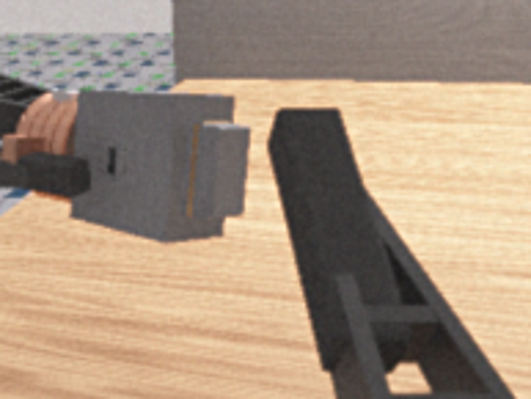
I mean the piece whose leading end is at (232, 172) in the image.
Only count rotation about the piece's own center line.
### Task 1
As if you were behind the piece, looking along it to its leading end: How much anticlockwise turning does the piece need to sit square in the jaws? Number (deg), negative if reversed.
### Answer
-13.3

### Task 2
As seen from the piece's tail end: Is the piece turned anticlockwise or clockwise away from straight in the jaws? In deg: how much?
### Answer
Anticlockwise, 13.3°

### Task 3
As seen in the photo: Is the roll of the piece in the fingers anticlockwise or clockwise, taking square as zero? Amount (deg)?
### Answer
Clockwise, 13.3°
